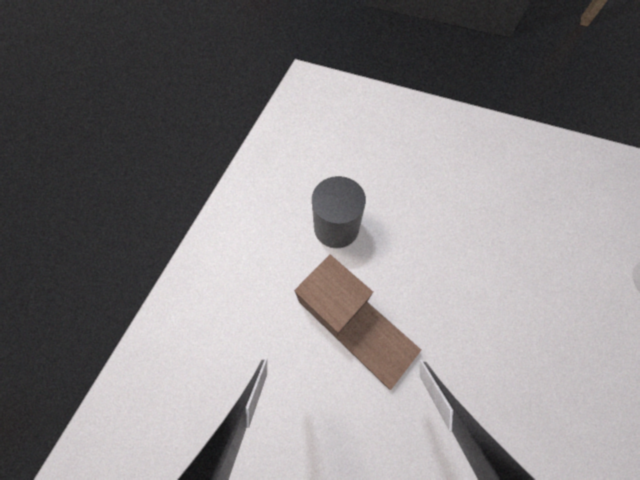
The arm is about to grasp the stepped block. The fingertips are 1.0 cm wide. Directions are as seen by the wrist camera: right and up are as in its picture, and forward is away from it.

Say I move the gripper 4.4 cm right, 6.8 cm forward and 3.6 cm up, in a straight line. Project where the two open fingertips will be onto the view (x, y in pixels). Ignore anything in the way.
(338, 284) and (446, 284)

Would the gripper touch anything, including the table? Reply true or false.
true

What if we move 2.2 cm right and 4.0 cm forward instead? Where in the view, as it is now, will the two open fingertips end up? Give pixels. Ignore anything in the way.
(309, 342) and (432, 343)

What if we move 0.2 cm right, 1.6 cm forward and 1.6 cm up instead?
(274, 329) and (413, 330)
